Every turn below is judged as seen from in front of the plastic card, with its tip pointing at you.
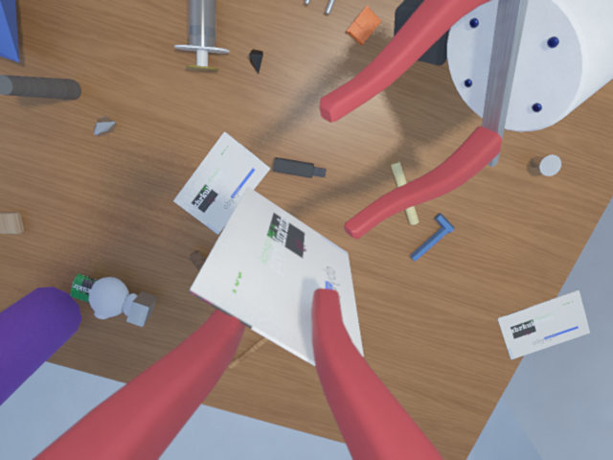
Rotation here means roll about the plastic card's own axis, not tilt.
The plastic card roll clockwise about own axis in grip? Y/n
No

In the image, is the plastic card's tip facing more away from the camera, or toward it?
Away
